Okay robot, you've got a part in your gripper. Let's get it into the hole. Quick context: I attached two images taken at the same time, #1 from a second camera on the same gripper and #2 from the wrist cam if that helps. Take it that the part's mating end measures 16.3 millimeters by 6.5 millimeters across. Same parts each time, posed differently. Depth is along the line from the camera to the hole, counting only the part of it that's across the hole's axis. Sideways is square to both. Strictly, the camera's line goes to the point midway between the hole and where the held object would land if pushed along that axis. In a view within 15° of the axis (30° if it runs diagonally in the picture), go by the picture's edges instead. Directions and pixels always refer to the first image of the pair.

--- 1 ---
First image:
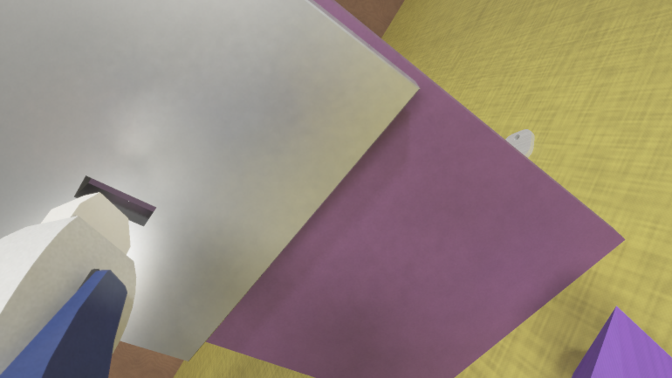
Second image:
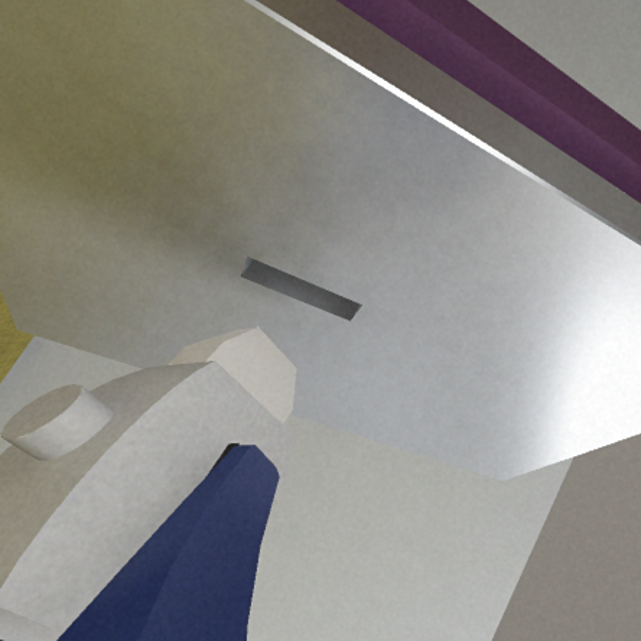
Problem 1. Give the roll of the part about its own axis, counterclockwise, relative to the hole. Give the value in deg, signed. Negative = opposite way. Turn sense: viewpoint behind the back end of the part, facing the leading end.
-38
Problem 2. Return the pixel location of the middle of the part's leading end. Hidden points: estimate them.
(106, 207)
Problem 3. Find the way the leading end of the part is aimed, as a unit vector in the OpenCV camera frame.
[-0.09, -0.66, 0.75]

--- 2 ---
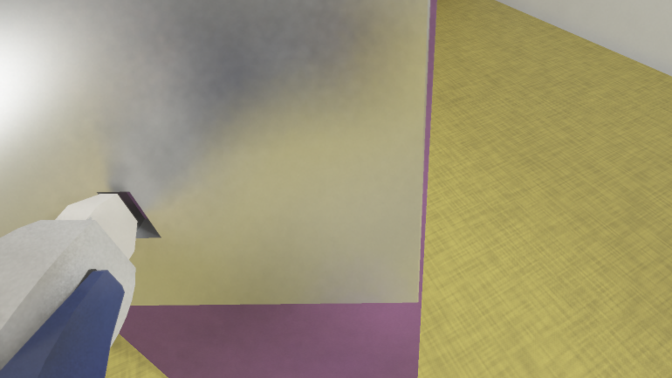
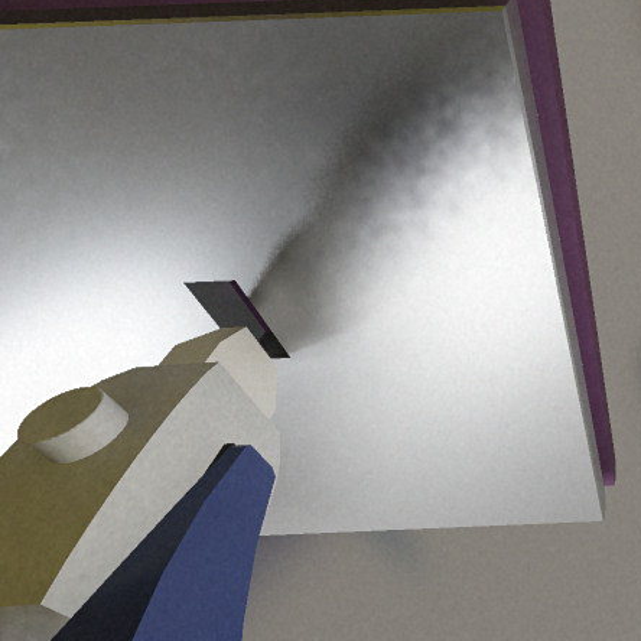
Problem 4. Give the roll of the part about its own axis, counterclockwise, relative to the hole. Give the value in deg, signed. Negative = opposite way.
0
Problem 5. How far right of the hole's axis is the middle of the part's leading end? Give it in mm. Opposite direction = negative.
-3.1
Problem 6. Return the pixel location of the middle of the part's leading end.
(119, 208)
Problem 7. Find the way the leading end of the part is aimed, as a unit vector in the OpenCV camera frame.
[0.02, -0.65, 0.76]
